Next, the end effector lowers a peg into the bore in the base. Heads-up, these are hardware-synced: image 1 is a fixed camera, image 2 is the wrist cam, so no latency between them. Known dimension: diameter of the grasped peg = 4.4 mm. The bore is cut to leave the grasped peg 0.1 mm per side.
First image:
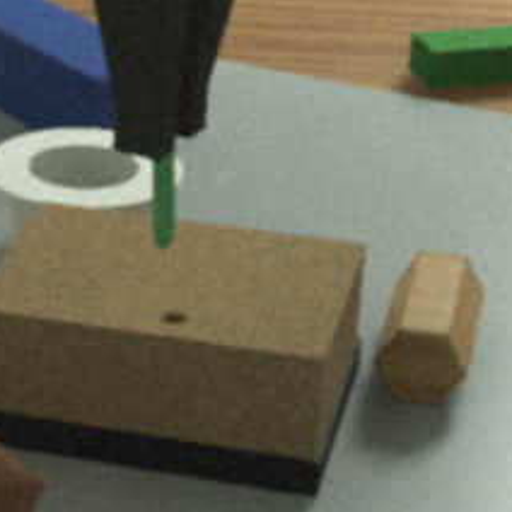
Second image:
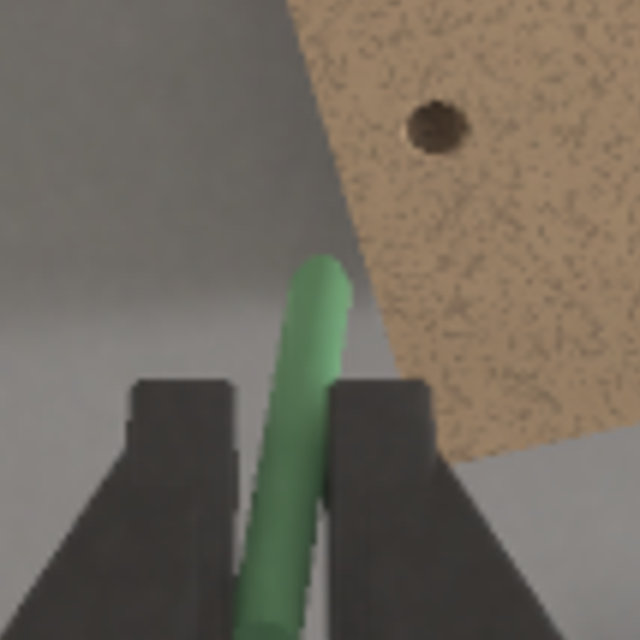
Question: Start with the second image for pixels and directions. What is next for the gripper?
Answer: Tilt the peg's rear end 5.2 degrees to the right, pivoting on its tip. Shift the peg 9.3 mm to the right and 0.6 mm nearer to the camera. Then push it straight in.
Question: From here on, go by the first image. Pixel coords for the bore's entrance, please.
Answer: (174, 317)
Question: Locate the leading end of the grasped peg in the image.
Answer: (163, 244)
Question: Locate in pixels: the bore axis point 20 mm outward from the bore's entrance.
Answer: (179, 227)
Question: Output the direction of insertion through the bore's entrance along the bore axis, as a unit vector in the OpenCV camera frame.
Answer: [-0.01, 0.89, 0.46]
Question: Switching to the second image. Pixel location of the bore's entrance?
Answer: (435, 130)
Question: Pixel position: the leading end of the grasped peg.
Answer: (322, 271)
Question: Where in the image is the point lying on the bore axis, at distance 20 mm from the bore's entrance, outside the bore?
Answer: (449, 256)
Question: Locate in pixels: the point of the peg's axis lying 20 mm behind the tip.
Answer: (299, 420)
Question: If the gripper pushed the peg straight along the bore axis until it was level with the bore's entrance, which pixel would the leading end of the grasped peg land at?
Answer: (319, 144)
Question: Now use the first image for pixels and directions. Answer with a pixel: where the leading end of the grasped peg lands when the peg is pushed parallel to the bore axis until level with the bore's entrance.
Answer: (158, 337)
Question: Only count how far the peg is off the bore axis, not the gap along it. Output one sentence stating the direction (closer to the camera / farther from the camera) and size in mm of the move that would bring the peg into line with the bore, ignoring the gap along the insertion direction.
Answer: Move it 8.8 mm farther from the camera.
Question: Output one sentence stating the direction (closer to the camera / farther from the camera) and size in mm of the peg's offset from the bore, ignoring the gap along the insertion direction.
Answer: The peg is 8.8 mm closer to the camera.
